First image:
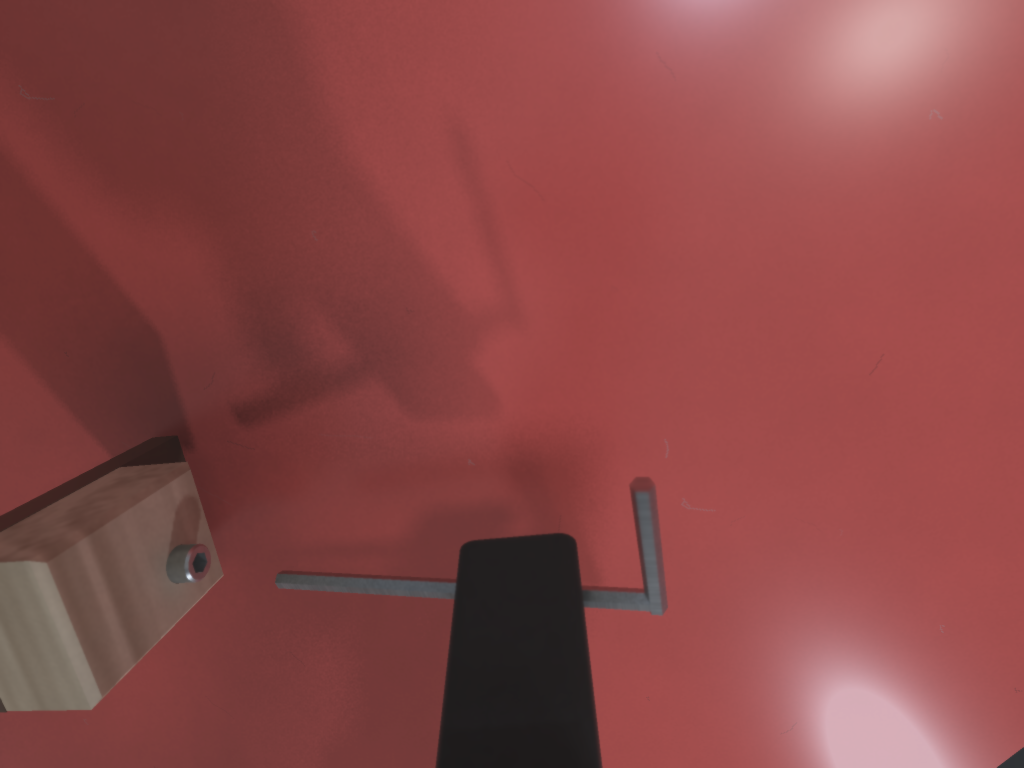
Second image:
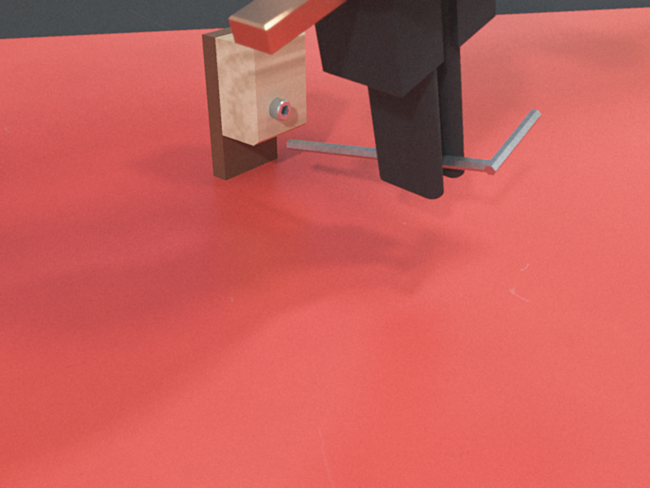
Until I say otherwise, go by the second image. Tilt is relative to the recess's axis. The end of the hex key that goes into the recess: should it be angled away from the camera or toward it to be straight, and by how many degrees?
Toward the camera, 4°
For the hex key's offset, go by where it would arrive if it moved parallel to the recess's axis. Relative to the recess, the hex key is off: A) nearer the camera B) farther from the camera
A
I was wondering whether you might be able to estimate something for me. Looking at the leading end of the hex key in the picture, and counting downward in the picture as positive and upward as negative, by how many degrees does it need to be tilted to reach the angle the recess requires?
-9°
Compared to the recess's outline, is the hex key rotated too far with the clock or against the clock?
against
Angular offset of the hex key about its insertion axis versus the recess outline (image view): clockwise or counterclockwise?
counterclockwise
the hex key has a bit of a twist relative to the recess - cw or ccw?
ccw
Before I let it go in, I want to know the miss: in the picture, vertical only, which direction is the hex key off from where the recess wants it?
Down
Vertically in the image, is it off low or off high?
Low
